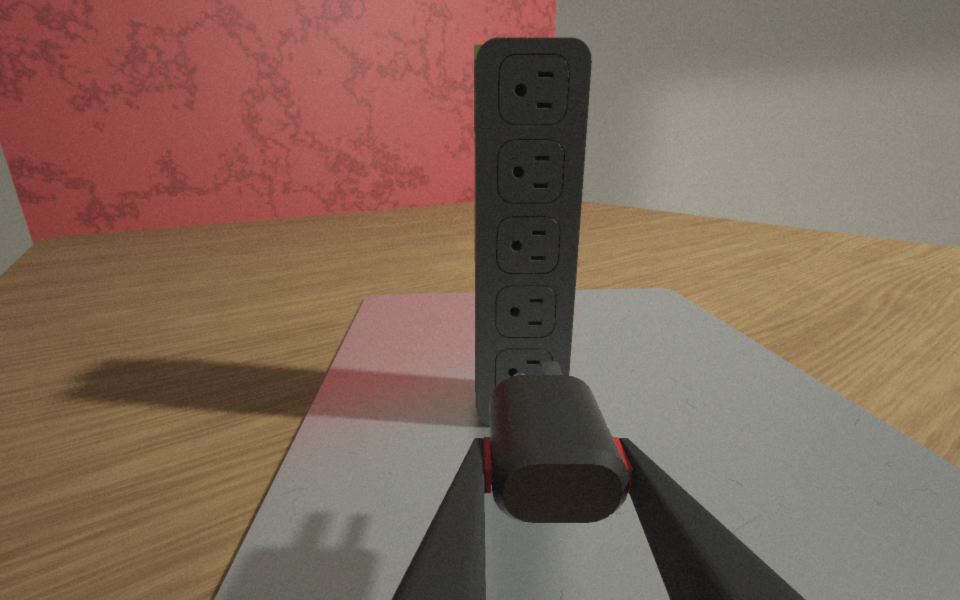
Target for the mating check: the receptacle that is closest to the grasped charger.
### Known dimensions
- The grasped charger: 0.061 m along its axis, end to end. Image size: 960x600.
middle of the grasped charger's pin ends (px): (534, 377)
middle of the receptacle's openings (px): (525, 312)
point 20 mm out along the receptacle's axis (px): (529, 326)
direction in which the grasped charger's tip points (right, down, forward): [0.00, -0.32, 0.95]
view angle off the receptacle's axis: 21°
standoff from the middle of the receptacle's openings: 70.7 mm
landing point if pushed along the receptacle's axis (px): (519, 312)
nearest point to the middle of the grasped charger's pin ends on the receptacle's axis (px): (543, 377)
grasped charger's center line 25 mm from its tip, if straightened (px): (543, 414)
